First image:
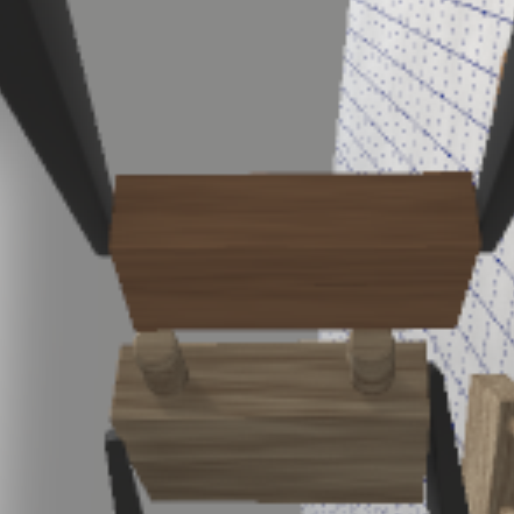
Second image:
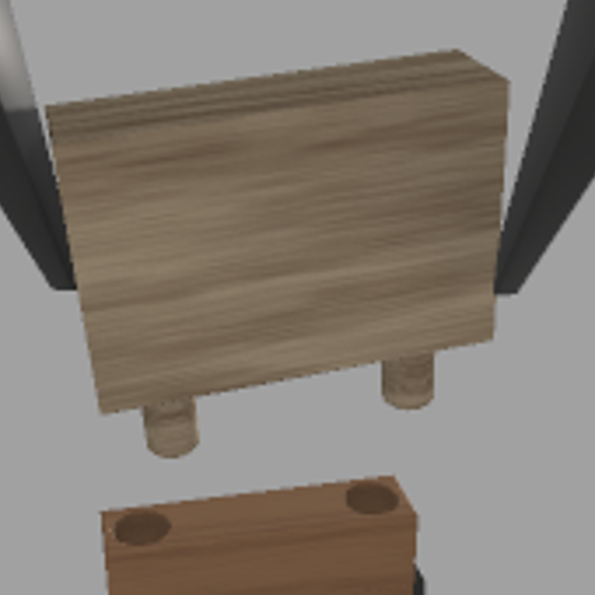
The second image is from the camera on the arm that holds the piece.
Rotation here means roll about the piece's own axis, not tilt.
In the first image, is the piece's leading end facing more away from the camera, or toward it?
toward
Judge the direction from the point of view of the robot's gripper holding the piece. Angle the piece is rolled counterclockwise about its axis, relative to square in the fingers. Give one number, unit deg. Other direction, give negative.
15
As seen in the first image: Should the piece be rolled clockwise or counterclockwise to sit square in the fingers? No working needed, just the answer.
counterclockwise
